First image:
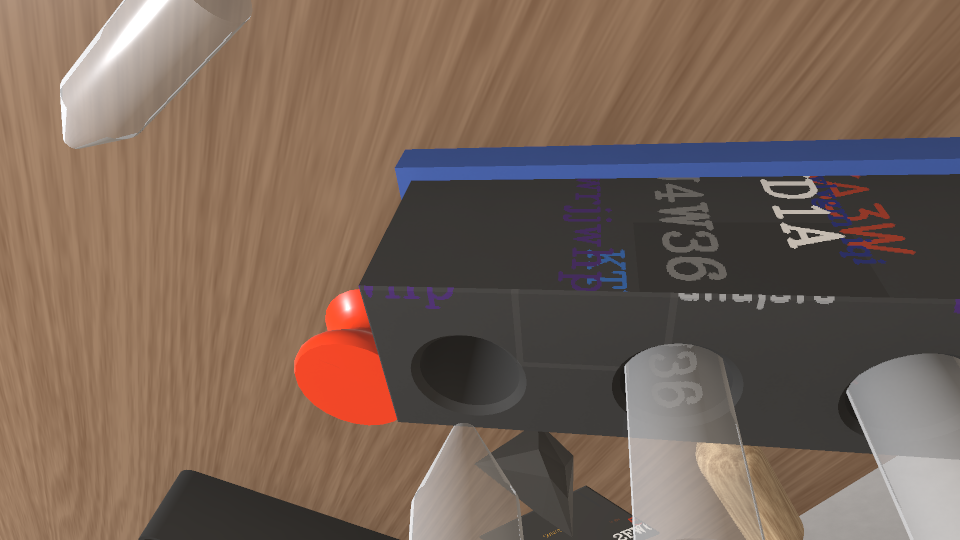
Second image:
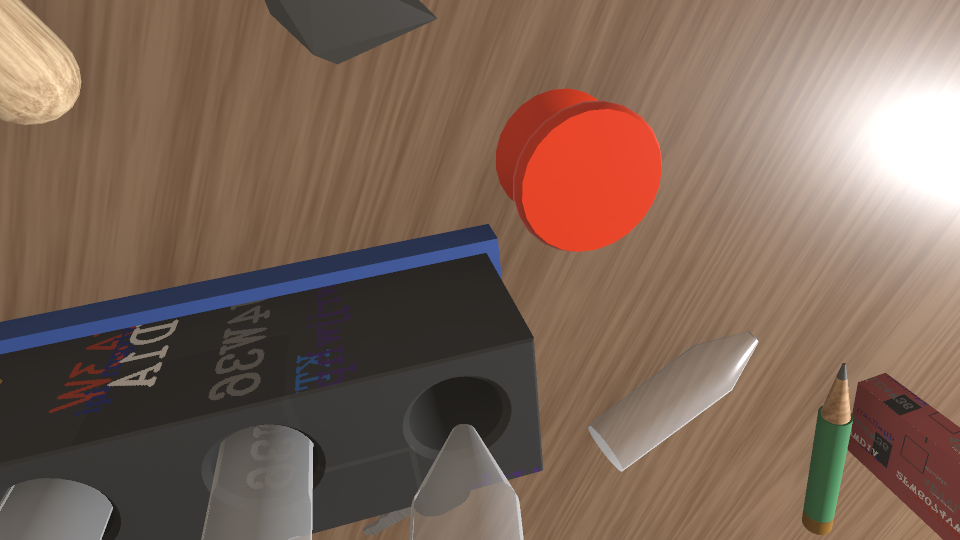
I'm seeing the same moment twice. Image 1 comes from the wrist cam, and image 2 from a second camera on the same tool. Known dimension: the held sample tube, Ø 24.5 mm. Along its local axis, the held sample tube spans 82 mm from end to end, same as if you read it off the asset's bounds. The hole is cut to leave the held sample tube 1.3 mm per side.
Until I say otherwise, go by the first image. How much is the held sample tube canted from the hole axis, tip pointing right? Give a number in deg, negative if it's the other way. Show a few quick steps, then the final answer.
Tip at [463, 430]
20 mm back along its center line: [465, 499]
If it were straight, that would be at [448, 502]
The difference has a component of 15.8 px right
At about 4.37 px/mm, that's 15.8 / 4.37 = 3.6 mm
Its rear end leans asin(3.6 / 20) = 10° that way, so its tip points left
So: -10
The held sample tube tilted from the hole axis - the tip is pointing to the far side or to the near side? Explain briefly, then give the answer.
Tip at [463, 430]
20 mm back along its center line: [465, 499]
If it were straight, that would be at [448, 502]
The difference has a component of 5.1 px to the near side
At about 2.3 px/mm, that's 5.1 / 2.3 = 2.2 mm
Its rear end leans asin(2.2 / 20) = 6° that way, so its tip points to the far side
So: Far side
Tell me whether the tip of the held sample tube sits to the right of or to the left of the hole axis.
Right
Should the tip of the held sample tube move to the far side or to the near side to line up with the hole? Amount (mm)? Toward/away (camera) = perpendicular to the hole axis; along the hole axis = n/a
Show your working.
The first image: tip at [463, 430], hole at [467, 377]
The second image: tip at [463, 431], hole at [458, 419]
Let g be the gap along the axis, d the offset away from the first image's camera, and s the offset to the right in the first image
s ≈ 1.9 mm
In the first image it looks 13.4 mm out along the axis: 0.76 g + 0.65 d - 0.01 s = 13.4
In the second image it looks 3.3 mm out along the axis: 0.7 g - 0.68 d - 0.24 s = 3.3
Solving: g = 11.9 mm, d = 6.7 mm
So: 6.7 mm to the near side
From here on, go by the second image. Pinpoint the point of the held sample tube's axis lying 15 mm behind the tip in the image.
[464, 481]
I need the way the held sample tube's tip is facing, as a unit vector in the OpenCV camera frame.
[-0.04, -0.55, 0.83]
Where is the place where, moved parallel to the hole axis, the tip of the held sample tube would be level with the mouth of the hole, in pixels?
[454, 401]
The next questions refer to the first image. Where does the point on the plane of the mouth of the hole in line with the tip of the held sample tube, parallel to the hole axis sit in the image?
[471, 395]
